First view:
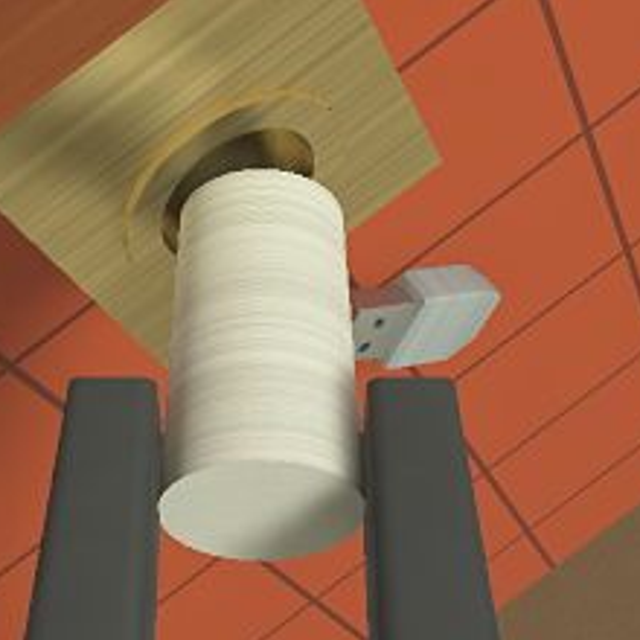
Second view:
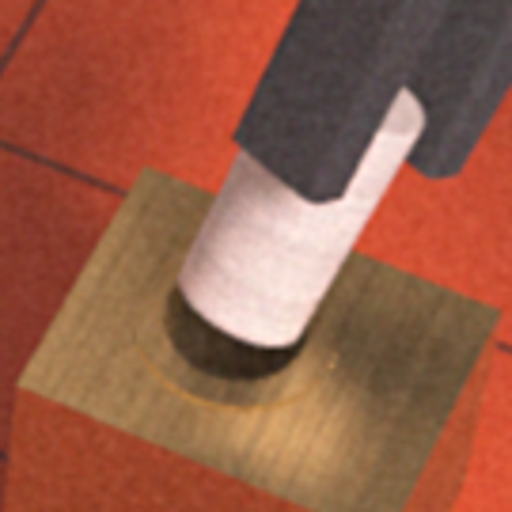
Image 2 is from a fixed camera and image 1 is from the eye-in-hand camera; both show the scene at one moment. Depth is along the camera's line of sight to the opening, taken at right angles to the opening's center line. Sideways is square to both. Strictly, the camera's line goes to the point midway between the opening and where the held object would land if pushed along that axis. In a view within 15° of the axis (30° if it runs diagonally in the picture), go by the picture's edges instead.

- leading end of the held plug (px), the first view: [261, 222]
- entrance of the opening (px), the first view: [239, 196]
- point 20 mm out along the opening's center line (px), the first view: [352, 346]
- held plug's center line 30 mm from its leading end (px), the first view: [261, 511]
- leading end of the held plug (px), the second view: [238, 303]
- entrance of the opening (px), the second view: [235, 322]
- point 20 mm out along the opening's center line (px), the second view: [252, 214]
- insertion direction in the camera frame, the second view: [-0.01, 0.70, 0.71]
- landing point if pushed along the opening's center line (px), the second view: [235, 324]
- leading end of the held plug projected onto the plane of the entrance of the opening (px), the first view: [240, 194]

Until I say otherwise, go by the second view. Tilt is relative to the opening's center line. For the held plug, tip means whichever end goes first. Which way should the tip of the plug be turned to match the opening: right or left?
Right

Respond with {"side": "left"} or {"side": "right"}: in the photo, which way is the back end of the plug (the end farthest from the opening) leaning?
{"side": "right"}

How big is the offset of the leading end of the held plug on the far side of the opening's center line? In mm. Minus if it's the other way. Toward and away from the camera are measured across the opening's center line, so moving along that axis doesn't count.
-0.2

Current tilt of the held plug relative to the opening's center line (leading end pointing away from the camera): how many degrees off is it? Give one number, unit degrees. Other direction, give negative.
-25

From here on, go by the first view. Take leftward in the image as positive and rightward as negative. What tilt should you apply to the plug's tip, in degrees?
28°
